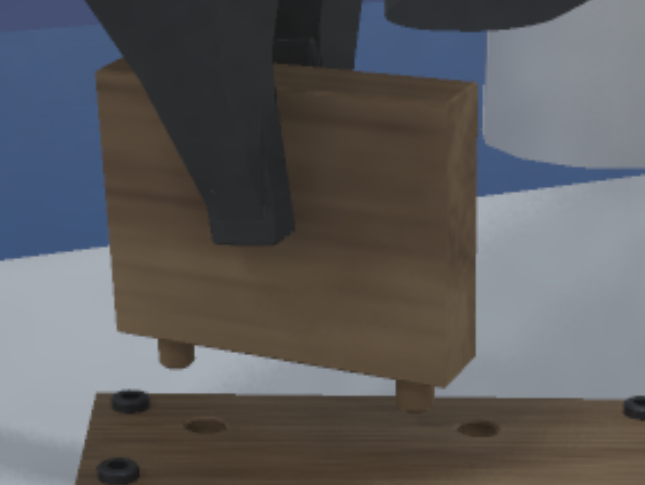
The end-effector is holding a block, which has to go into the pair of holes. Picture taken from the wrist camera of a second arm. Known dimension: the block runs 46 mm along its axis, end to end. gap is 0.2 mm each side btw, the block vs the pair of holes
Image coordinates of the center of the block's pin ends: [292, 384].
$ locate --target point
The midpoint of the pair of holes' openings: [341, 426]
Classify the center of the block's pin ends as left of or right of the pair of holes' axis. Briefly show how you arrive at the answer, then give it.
Leading end at [292, 384], pair of holes at [341, 426]
Gap along the axis ≈ 3.2 mm
Pushed straight in, it lands at [292, 405]
Its miss has a component of 49.9 px left
Scale that way ≈ 6.97 px/mm
Offset = 49.9 / 6.97 = 7.2 mm
So: Left
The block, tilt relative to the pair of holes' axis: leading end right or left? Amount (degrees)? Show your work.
Leading end at [292, 384]
30 mm back along its center line: [284, 188]
If it were straight, that would be at [296, 183]
The difference has a component of 11.6 px left
At about 7.23 px/mm, that's 11.6 / 7.23 = 1.6 mm
Its top leans asin(1.6 / 30) = 3° that way, so its leading end points right
So: 3° right
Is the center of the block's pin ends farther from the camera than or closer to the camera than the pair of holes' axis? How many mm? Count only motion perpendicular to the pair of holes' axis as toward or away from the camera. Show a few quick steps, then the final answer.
Leading end at [292, 384], pair of holes at [341, 426]
Gap along the axis ≈ 3.2 mm
Pushed straight in, it lands at [292, 405]
Its miss has a component of 20.0 px farther from the camera
Scale that way ≈ 2.61 px/mm
Offset = 20.0 / 2.61 = 7.7 mm
So: 7.7 mm farther
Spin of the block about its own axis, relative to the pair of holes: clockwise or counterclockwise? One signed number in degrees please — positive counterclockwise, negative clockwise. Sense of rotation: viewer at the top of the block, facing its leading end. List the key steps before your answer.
Across its leading end, its midline runs from [162, 361] to [432, 409]
Matched to the pair of holes, that would run from [142, 390] to [443, 378]
So it's rolled about 27° clockwise
So: -27
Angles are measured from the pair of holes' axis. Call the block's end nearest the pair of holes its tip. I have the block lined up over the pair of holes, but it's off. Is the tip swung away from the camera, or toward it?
Away from the camera.
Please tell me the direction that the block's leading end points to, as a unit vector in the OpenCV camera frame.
[0.05, 0.90, 0.44]
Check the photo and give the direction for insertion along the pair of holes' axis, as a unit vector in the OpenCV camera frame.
[0.00, 0.93, 0.37]
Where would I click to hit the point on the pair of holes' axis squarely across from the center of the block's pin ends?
[342, 405]
